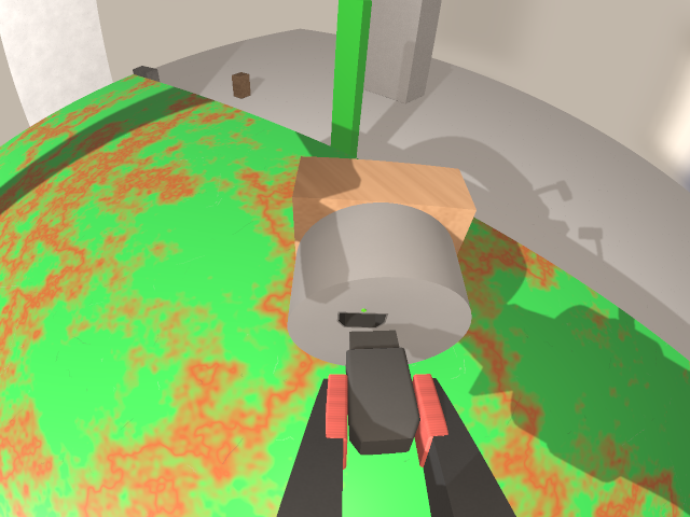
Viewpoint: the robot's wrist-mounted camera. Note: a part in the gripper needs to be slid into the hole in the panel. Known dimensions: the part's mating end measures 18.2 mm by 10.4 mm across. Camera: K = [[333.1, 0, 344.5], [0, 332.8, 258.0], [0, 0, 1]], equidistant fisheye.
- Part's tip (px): (371, 339)
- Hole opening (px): (361, 320)
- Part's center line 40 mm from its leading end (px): (383, 426)
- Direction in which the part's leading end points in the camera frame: [-0.04, -0.52, 0.85]
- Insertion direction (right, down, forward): [0.01, -0.75, 0.66]
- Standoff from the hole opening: 8.8 mm
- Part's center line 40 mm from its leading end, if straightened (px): (374, 438)
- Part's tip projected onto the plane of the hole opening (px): (371, 320)
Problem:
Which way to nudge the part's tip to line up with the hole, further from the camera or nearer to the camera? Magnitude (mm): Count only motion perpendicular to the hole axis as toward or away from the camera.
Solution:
Nearer, 0.6 mm
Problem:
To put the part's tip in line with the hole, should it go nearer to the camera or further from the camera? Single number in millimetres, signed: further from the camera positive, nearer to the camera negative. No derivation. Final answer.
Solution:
-0.6
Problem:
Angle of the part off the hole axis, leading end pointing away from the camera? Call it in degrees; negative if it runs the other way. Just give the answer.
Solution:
17
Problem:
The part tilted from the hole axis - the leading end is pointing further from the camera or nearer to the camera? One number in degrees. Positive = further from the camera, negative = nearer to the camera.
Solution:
17
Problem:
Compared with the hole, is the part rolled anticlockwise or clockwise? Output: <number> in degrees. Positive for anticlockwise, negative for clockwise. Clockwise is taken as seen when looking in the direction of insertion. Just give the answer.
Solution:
3
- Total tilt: 18°
